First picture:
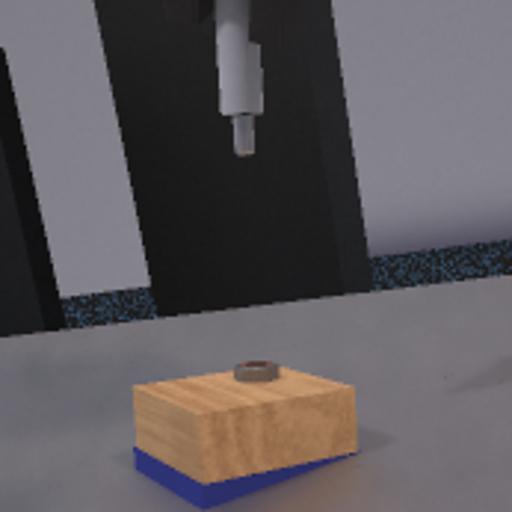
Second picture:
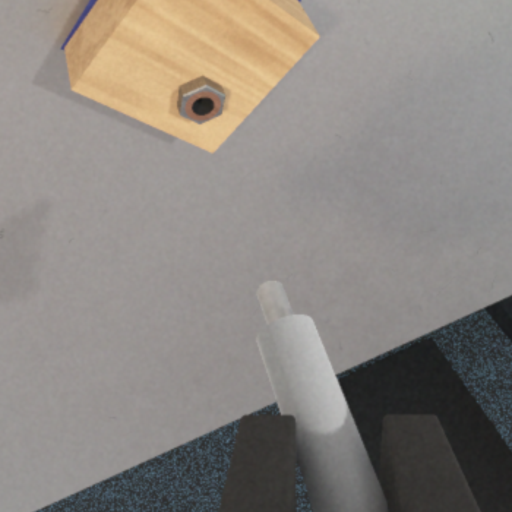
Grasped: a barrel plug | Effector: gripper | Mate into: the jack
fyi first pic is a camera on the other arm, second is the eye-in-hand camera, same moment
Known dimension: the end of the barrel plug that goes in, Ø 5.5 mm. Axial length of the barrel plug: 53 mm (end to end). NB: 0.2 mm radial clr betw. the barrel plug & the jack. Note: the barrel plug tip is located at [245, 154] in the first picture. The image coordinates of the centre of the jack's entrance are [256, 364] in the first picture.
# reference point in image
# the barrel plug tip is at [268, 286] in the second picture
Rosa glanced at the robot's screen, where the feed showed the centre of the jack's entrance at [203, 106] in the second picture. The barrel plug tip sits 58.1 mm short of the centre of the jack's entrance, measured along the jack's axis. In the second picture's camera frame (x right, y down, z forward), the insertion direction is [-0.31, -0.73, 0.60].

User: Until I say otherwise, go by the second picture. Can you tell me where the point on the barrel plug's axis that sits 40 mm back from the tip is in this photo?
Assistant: [340, 479]
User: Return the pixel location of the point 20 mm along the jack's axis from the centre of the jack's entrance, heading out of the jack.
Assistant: [222, 158]
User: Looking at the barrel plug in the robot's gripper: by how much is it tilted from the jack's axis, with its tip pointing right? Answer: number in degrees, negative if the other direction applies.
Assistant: 0
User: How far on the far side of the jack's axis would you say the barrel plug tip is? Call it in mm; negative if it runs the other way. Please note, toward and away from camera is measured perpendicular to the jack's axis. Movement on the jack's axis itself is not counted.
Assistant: 0.2
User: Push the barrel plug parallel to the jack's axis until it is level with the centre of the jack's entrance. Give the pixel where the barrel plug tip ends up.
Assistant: [203, 106]
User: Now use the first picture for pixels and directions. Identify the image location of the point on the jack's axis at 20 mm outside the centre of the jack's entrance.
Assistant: [252, 293]
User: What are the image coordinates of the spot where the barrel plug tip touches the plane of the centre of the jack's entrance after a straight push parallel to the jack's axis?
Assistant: [256, 364]
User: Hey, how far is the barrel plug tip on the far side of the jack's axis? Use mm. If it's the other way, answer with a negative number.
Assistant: 0.2
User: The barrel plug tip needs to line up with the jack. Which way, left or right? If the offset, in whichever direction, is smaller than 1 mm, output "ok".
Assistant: ok
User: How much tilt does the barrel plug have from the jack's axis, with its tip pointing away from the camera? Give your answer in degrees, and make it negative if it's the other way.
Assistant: 0
